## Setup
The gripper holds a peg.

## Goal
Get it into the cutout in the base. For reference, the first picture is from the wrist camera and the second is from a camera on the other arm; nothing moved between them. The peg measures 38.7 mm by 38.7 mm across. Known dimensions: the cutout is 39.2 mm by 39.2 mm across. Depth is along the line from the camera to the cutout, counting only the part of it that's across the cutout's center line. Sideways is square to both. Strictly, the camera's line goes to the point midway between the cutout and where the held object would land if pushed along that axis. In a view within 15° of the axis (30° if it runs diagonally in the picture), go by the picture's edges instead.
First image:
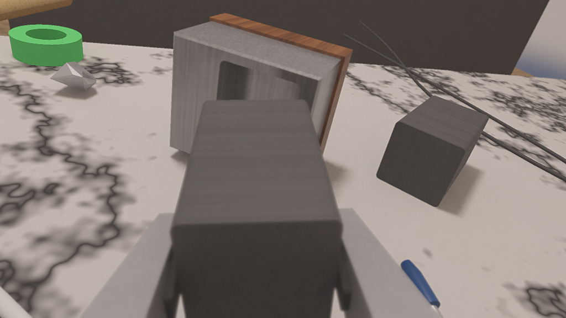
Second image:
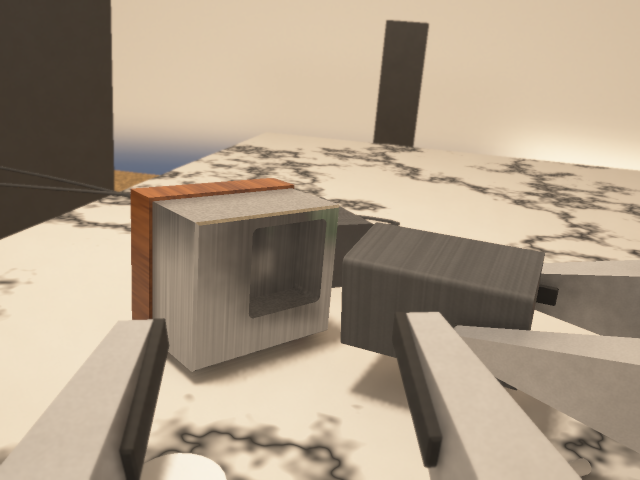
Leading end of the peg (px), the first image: (256, 145)
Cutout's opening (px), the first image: (253, 112)
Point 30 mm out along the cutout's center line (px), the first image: (222, 137)
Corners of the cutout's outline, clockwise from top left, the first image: (220, 59), (301, 85), (284, 161), (212, 134)
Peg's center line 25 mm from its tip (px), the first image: (257, 182)
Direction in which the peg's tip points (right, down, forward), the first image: [-0.07, -0.53, 0.84]
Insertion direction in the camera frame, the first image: [0.35, -0.44, 0.83]
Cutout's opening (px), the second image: (288, 267)
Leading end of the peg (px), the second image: (359, 281)
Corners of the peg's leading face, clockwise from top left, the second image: (377, 220), (373, 299), (340, 345), (342, 258)
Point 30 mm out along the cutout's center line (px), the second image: (336, 290)
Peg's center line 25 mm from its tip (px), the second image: (419, 294)
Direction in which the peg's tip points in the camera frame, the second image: [-0.91, -0.18, 0.37]
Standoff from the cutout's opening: 29 mm
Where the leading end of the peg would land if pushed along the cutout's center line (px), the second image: (314, 260)
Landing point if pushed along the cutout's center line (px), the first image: (282, 119)
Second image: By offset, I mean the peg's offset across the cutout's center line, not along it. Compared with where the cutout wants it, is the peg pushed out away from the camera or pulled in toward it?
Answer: Pushed out
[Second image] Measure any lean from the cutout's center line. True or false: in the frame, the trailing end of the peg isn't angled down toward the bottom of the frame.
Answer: True
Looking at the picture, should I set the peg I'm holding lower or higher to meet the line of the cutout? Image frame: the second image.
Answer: lower
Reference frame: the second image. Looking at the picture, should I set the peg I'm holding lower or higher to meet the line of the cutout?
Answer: lower
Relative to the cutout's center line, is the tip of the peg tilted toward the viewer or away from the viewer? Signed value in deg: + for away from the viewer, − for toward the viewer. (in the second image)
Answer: -22
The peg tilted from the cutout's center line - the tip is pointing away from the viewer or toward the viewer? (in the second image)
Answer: Toward
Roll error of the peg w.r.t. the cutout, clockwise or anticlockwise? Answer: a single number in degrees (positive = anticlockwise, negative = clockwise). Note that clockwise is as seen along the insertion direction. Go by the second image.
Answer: 10
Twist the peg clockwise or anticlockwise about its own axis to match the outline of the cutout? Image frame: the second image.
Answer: Clockwise
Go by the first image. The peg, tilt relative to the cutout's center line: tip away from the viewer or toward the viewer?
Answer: Away
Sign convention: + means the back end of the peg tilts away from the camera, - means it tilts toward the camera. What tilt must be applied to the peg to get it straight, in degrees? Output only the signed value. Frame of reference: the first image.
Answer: +15
